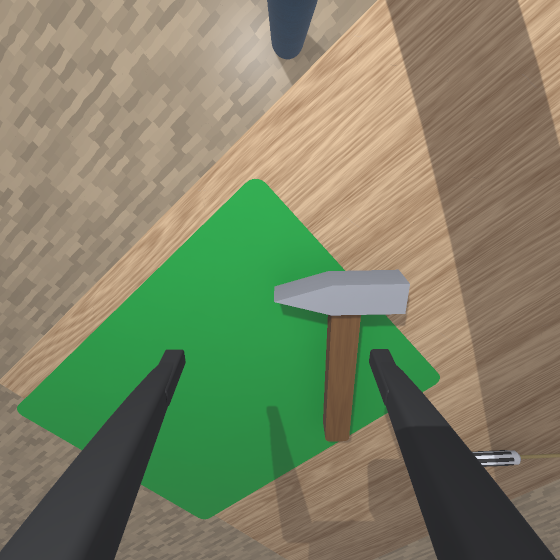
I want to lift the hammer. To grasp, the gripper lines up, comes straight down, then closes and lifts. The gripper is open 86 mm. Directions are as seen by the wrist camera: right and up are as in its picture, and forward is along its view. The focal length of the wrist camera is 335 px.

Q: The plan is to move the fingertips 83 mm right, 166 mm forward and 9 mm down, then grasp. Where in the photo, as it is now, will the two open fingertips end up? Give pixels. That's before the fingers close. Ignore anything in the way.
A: (320, 326) and (409, 326)

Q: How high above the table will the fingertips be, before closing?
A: 7 mm

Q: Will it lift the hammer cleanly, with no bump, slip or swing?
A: No.

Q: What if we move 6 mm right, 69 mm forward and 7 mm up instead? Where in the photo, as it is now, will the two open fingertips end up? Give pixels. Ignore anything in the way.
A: (223, 322) and (350, 322)

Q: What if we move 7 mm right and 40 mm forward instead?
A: (216, 340) and (363, 340)

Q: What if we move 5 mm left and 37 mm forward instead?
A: (194, 341) and (343, 341)

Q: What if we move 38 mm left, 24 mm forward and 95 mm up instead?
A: (127, 170) and (287, 170)
